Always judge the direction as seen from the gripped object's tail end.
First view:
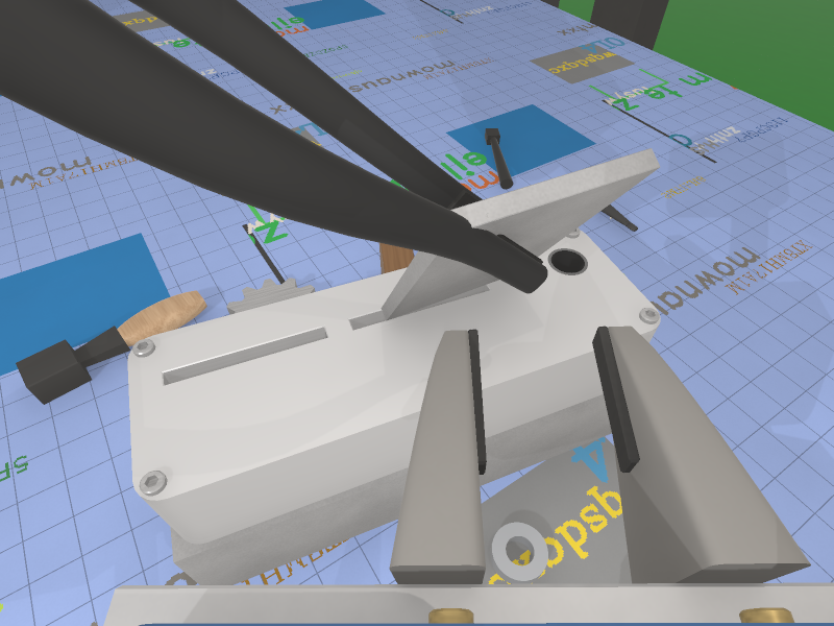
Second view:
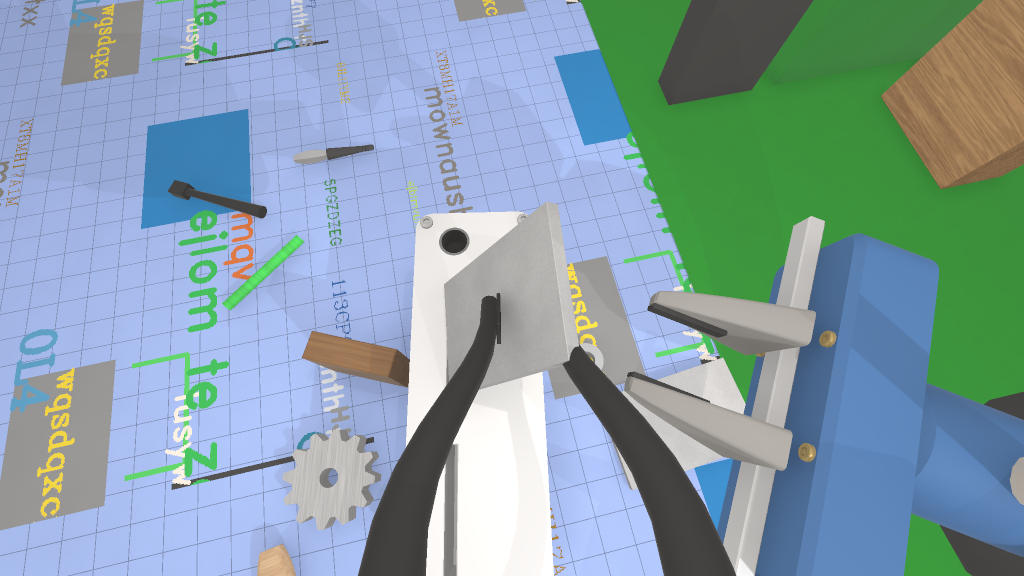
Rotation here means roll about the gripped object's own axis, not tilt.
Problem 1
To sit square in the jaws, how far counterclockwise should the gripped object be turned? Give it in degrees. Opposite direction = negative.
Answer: -4.4
